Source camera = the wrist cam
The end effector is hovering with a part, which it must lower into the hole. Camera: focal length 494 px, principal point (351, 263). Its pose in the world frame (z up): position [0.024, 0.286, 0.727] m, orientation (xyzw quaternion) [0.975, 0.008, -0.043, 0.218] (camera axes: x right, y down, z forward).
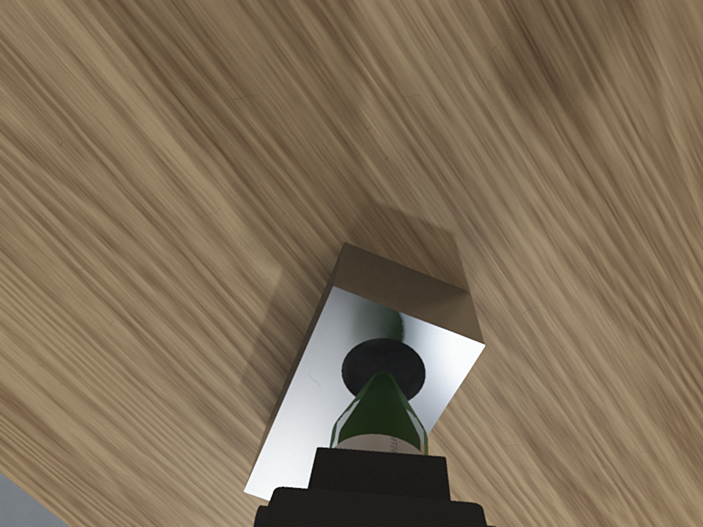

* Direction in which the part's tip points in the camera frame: [0.10, -0.50, 0.86]
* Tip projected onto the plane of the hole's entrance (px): (383, 373)
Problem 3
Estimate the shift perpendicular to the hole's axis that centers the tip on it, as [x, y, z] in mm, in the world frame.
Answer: [0.0, 0.0, 0.0]
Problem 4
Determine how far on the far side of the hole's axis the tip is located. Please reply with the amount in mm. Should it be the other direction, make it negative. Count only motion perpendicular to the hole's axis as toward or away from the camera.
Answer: 0.0
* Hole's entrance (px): (383, 373)
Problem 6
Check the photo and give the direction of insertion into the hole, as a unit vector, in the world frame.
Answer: [0.00, 0.00, -1.00]
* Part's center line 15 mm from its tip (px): (380, 419)
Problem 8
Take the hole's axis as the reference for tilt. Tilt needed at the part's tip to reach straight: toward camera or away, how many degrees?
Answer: Away, 5°
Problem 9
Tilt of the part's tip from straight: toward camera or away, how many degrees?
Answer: Toward, 5°
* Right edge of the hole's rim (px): (425, 376)
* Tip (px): (383, 378)
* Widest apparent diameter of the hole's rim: 85 px
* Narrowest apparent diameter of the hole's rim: 68 px
